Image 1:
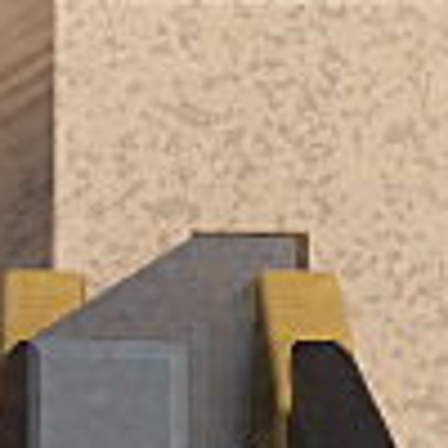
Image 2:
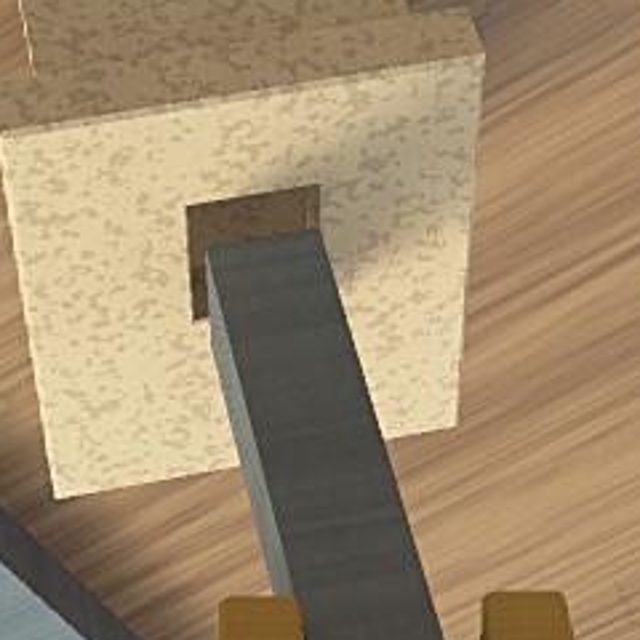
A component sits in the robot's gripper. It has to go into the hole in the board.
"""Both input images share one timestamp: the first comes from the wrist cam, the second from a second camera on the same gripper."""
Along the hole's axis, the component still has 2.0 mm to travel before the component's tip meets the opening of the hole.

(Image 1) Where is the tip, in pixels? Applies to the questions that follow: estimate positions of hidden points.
[245, 304]

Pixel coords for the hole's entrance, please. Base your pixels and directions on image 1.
[247, 310]

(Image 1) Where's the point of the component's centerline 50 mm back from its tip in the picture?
[152, 401]

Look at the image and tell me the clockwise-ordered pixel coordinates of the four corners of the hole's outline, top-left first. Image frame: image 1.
[189, 232], [307, 234], [306, 389], [188, 385]

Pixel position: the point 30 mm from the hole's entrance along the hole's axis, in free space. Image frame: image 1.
[200, 361]

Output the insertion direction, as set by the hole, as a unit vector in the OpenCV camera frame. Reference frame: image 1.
[0.20, 0.01, 0.98]

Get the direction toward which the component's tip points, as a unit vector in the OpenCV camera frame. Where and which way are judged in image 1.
[0.20, 0.01, 0.98]

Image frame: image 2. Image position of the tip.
[261, 281]

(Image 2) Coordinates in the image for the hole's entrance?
[256, 255]

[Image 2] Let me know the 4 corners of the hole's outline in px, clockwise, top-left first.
[187, 207], [321, 184], [321, 300], [195, 322]

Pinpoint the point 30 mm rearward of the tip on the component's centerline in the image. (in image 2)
[355, 620]

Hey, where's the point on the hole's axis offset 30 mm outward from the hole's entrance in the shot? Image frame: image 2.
[349, 589]

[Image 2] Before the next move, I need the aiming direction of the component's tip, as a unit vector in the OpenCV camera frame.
[-0.21, -0.76, 0.62]

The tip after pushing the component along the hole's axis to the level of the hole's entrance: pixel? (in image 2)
[256, 262]

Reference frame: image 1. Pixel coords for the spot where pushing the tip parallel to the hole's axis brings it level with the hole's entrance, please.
[247, 301]
